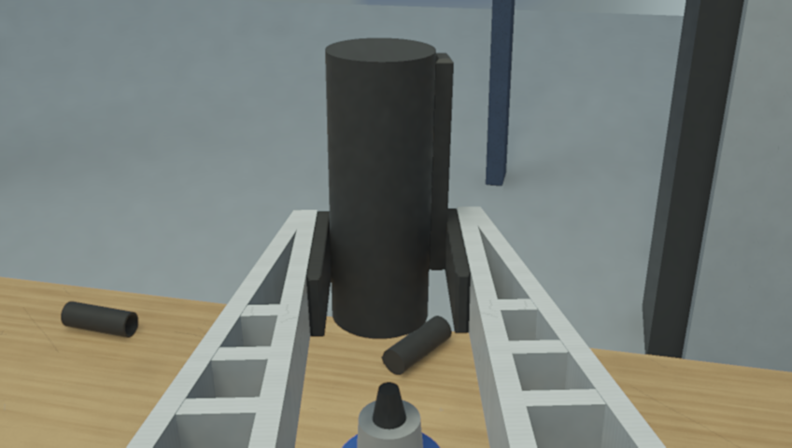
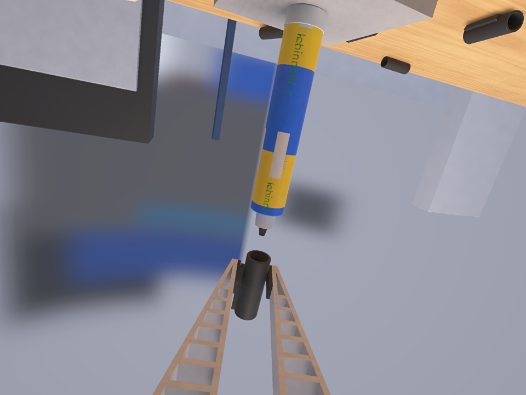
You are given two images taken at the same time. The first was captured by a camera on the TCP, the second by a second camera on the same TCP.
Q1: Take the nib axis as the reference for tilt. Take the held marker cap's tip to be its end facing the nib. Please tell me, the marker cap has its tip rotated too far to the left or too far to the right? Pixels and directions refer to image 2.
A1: Too far to the right.
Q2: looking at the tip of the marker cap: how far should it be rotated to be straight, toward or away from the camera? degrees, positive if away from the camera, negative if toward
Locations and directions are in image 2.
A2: +2°
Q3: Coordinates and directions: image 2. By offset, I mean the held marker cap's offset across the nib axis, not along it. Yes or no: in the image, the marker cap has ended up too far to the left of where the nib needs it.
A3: No
